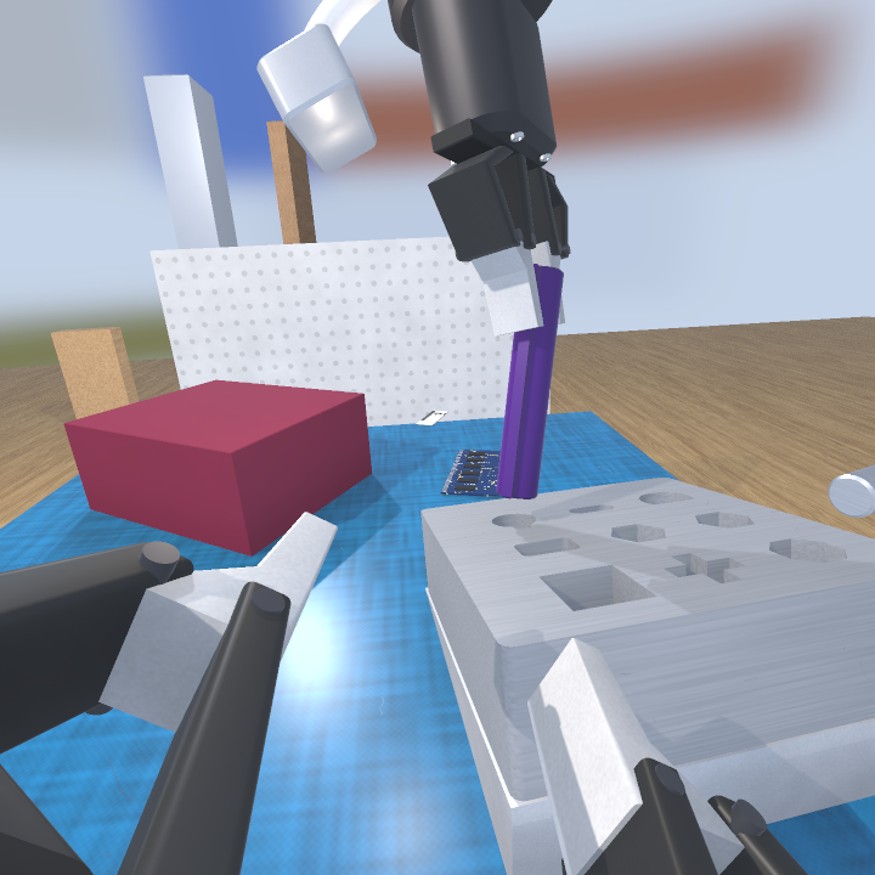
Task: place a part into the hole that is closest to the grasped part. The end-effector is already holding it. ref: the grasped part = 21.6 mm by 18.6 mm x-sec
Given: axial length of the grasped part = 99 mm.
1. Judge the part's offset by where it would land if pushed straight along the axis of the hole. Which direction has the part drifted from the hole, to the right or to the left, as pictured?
It has drifted to the right.
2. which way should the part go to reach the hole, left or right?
left
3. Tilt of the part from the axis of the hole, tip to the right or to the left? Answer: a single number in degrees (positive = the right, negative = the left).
-10
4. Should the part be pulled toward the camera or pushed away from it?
pushed
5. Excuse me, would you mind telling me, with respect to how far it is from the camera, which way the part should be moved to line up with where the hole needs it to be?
Farther from the camera
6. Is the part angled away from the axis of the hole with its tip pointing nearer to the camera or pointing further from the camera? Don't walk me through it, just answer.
nearer
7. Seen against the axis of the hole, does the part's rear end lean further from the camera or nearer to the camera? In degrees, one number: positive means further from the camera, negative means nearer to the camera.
4
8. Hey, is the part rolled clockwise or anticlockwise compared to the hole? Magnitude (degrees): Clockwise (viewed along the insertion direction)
clockwise, 41°
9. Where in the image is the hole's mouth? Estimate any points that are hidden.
(514, 520)
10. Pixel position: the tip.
(516, 495)
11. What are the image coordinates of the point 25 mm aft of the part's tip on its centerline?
(522, 440)
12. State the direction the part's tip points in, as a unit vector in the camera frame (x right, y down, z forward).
[-0.10, 0.99, 0.09]
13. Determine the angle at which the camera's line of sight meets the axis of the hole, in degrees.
73°
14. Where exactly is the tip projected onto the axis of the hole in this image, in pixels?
(511, 491)
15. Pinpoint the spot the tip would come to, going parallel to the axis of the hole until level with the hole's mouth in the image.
(518, 524)
